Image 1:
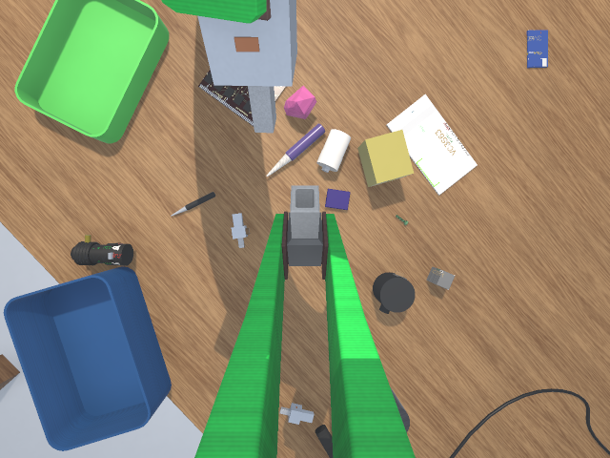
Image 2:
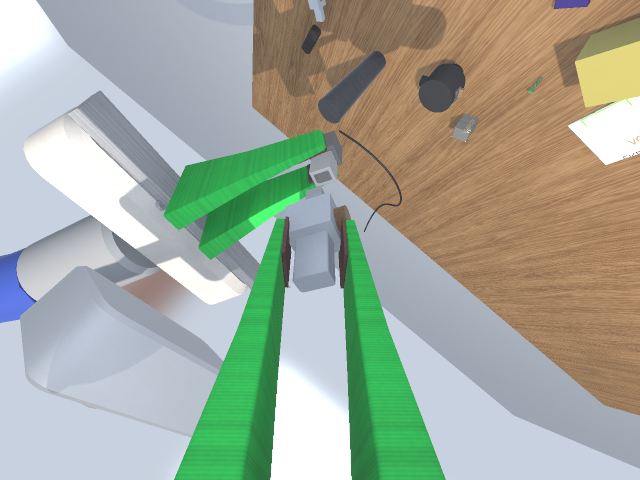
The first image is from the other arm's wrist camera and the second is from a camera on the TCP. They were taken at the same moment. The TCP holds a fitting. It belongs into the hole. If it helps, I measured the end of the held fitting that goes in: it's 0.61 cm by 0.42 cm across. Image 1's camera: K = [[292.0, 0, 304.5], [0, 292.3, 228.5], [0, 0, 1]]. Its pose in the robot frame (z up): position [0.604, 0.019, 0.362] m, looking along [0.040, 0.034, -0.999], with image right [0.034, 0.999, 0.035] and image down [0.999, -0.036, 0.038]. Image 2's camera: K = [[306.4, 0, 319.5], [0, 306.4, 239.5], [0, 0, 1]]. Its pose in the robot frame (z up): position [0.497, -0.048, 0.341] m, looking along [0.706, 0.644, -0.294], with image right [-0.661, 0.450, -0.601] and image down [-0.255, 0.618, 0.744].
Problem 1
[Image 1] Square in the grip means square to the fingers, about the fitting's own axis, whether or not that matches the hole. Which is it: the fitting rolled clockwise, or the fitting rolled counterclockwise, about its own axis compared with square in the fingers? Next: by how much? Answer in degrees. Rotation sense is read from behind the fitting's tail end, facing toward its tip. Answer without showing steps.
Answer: 23 degrees counterclockwise
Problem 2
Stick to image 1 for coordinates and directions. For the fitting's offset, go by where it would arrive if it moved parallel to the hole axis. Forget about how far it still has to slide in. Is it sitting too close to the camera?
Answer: No
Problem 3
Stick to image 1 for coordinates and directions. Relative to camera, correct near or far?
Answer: Near
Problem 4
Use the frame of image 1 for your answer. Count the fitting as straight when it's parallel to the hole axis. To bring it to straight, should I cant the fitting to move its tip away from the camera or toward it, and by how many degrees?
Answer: Tip away from the camera, 4°
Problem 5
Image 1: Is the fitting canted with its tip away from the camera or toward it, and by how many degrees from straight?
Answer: Tip toward the camera, 4°
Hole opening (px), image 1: (304,197)
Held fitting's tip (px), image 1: (265,125)
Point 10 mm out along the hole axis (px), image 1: (304,170)
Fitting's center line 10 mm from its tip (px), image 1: (260,79)
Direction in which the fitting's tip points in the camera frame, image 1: [0.00, 0.64, 0.76]
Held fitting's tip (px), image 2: (315,192)
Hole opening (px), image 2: (322,177)
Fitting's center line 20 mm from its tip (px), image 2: (315,229)
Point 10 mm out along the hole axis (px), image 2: (321,192)
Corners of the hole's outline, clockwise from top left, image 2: (313,175), (327,170), (332,179), (318,184)
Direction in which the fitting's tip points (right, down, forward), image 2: [0.00, -0.72, 0.70]
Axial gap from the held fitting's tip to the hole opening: 21.5 mm
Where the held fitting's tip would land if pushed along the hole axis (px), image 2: (319,159)
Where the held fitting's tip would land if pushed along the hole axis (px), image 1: (274,191)
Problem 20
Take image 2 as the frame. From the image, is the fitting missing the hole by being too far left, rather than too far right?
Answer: Yes
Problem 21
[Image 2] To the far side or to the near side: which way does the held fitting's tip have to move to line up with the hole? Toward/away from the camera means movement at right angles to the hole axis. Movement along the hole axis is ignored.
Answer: Far side
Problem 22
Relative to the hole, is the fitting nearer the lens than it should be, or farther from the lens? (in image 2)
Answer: Nearer
